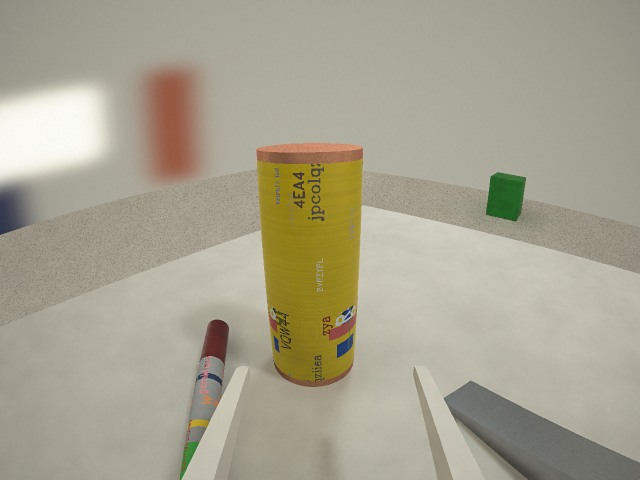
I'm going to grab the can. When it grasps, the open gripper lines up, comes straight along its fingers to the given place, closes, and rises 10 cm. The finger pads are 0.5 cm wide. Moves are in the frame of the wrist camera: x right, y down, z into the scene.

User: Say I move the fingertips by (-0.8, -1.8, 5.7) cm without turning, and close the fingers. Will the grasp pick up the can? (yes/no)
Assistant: no

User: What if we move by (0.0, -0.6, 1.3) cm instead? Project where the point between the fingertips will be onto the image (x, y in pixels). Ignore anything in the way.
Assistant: (331, 346)

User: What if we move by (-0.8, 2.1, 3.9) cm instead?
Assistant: (312, 380)

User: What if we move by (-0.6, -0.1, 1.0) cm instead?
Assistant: (315, 361)

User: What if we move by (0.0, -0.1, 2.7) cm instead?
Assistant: (329, 345)

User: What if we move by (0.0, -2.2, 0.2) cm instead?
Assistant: (332, 313)

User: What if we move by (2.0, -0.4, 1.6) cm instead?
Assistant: (378, 346)

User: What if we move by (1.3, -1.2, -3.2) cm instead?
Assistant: (385, 376)

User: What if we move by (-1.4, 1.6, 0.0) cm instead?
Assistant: (295, 410)
